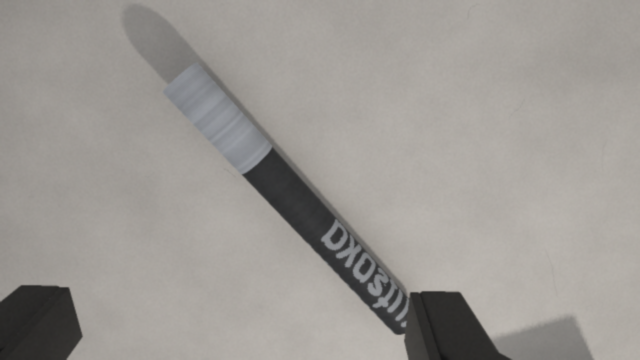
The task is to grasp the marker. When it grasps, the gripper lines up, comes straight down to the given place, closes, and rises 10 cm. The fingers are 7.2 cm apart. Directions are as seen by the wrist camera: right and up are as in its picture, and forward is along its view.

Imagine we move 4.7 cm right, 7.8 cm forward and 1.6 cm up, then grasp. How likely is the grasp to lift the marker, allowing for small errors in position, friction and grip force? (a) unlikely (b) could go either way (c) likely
a
